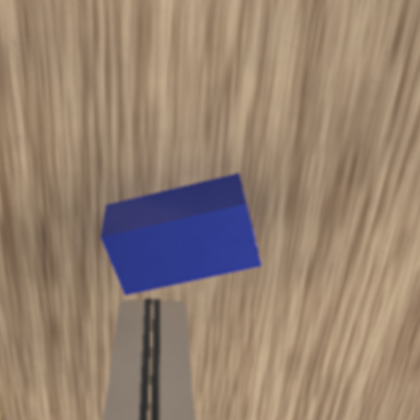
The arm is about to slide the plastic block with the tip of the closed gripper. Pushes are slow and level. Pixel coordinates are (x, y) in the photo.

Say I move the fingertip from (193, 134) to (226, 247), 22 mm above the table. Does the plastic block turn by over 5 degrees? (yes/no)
yes
